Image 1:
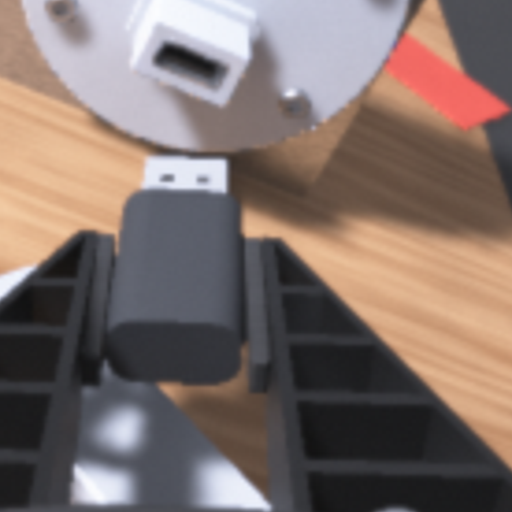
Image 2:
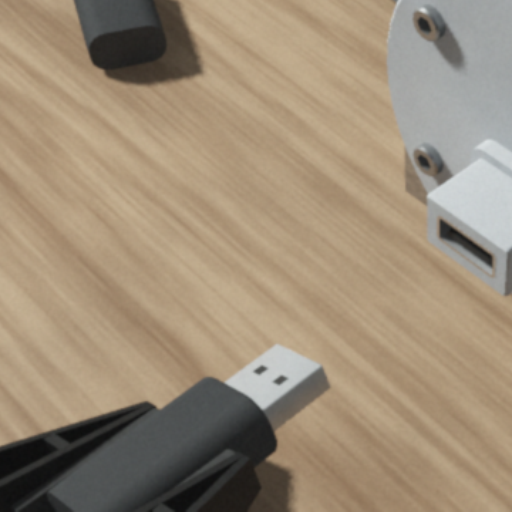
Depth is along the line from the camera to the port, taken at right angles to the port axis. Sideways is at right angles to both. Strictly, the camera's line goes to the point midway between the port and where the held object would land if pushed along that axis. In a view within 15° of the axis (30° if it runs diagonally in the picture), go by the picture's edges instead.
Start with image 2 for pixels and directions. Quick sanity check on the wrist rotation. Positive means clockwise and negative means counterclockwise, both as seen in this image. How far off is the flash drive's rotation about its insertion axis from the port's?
-22°

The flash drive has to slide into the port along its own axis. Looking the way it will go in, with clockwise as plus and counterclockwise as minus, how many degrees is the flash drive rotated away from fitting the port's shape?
-22°

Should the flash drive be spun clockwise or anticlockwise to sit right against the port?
clockwise
